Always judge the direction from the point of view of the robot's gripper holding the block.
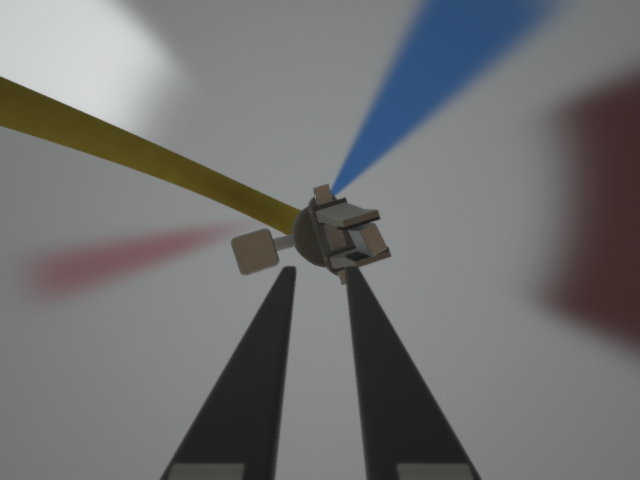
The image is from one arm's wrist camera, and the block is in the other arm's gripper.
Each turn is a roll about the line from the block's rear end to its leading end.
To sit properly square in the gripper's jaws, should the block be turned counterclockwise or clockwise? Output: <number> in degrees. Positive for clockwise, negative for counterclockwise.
-10
